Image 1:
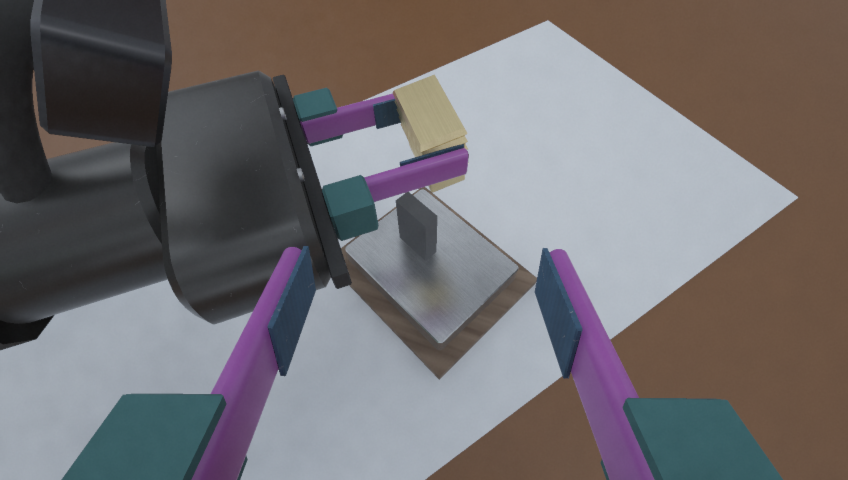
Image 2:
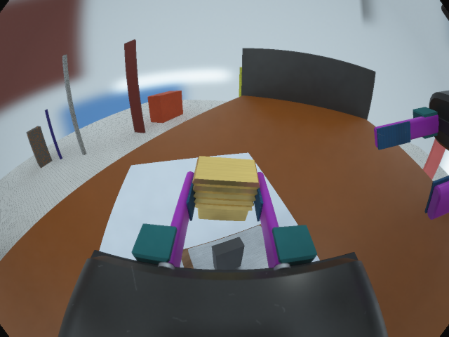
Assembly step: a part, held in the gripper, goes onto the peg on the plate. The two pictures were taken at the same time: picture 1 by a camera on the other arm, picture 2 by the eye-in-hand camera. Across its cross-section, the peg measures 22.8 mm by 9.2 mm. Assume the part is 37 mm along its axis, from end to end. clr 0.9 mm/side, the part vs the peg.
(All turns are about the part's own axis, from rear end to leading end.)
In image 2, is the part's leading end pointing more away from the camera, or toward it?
away
